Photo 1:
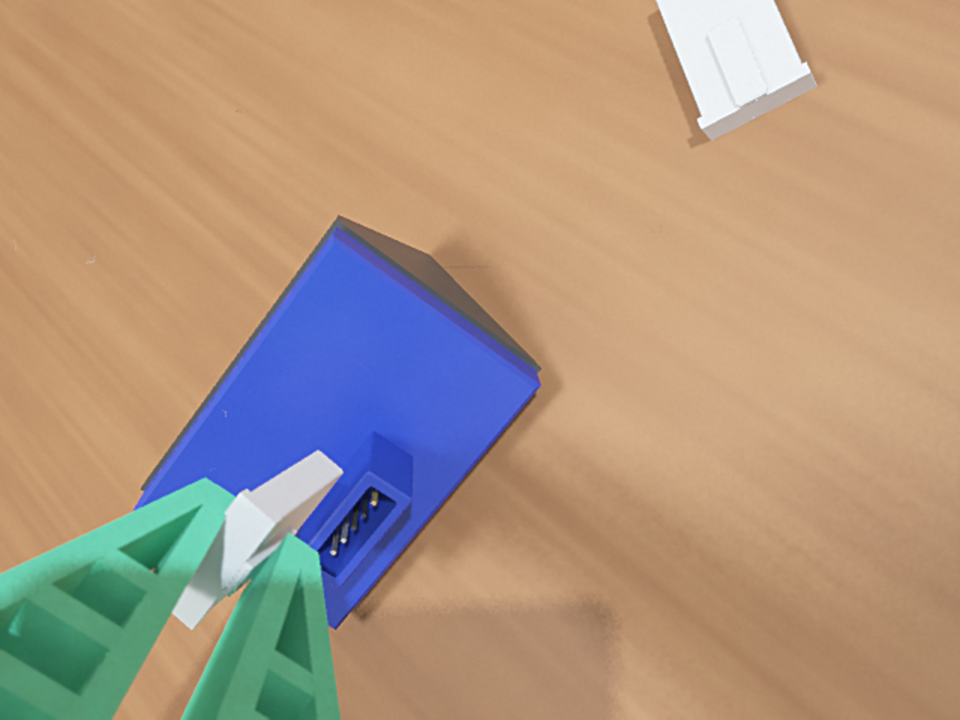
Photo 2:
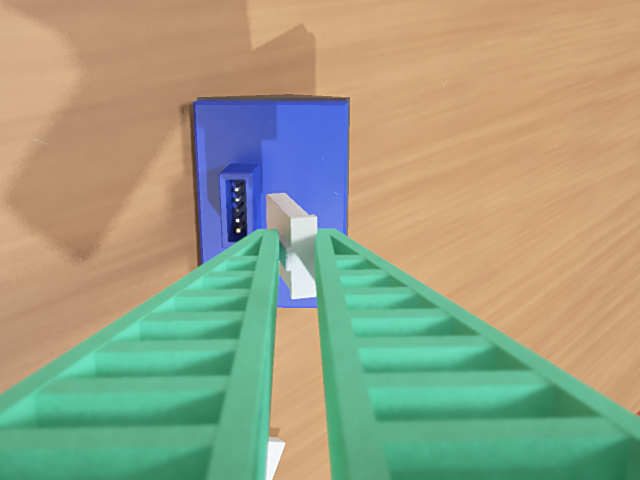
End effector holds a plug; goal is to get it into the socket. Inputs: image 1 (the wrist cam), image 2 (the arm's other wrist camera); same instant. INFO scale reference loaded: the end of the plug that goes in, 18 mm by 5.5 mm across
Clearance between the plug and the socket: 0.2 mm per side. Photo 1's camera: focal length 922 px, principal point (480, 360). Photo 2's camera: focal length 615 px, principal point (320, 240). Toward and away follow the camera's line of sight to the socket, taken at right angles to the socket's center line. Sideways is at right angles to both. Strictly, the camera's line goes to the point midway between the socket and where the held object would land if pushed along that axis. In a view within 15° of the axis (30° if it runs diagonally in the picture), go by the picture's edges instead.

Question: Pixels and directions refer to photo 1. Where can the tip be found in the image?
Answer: (299, 501)
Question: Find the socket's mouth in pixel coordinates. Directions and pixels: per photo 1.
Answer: (352, 532)
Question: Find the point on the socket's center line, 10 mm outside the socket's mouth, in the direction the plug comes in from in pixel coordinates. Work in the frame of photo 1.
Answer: (348, 564)
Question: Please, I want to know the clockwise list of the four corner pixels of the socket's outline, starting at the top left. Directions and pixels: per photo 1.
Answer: (370, 484), (398, 503), (336, 578), (308, 561)
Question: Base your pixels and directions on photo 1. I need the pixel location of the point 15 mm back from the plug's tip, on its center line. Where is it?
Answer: (260, 529)
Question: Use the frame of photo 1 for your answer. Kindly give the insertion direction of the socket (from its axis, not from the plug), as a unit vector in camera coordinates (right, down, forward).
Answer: [-0.06, -0.34, 0.94]
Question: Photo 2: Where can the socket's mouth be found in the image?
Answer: (236, 211)
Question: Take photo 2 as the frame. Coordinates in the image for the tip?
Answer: (276, 225)
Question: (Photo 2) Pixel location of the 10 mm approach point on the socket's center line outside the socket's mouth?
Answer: (230, 219)
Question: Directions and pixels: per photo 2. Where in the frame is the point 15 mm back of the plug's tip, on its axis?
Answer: (289, 241)
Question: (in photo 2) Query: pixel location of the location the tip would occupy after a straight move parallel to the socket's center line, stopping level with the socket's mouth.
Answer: (278, 220)
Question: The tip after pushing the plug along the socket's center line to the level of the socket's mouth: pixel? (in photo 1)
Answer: (303, 485)
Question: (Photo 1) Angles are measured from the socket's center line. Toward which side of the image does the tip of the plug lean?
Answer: Right
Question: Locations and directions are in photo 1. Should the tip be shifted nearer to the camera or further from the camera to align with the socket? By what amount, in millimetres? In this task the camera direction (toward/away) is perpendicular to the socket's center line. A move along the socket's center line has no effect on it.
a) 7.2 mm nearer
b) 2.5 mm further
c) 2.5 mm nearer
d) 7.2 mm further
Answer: d
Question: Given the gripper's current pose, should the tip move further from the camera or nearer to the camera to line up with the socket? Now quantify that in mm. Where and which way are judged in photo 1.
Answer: 7.2 mm further
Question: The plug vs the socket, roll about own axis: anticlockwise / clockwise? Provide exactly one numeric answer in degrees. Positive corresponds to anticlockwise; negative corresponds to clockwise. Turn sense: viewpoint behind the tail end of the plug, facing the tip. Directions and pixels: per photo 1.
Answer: 0
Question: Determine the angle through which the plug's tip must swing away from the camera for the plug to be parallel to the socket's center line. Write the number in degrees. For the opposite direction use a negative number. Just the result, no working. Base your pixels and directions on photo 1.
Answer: -9
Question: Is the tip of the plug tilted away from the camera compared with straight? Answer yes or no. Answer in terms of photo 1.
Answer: yes
